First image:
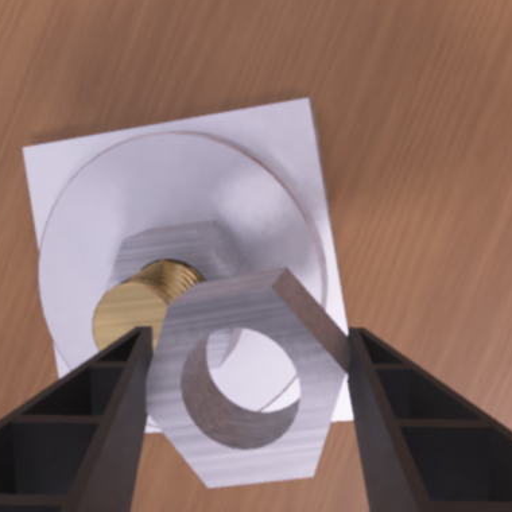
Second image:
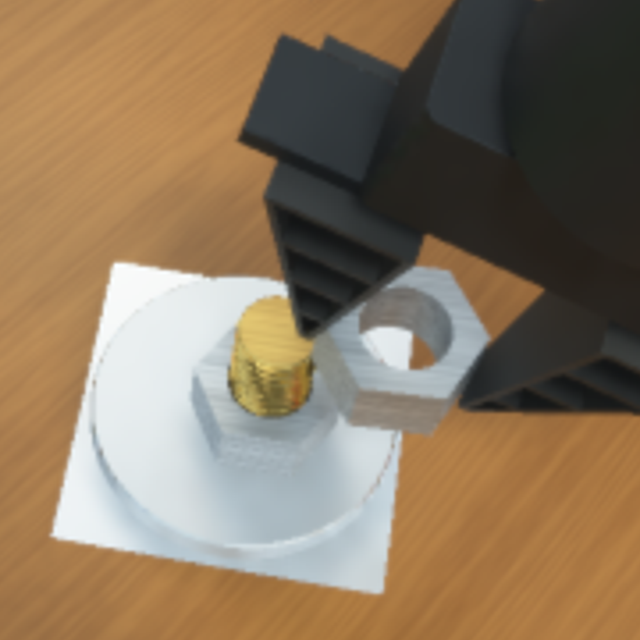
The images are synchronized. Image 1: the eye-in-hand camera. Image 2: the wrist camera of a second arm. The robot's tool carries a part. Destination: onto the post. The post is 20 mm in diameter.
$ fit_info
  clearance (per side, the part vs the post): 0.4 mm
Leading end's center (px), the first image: [258, 357]
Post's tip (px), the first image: [134, 330]
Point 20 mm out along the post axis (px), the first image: [93, 361]
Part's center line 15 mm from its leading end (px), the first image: [241, 384]
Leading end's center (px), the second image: [392, 367]
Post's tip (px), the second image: [279, 330]
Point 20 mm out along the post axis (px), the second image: [289, 282]
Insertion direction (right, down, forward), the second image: [0.05, 0.52, 0.85]
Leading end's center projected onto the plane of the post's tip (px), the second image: [389, 374]
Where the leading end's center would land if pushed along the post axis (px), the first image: [262, 352]
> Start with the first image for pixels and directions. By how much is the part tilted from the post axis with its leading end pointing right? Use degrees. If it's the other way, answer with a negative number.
-1
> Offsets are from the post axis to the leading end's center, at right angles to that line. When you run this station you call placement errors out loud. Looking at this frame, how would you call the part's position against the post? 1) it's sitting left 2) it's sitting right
2
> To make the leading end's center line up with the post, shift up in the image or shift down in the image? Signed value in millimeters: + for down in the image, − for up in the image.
-2.3
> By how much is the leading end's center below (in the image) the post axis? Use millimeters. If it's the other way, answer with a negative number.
+2.3
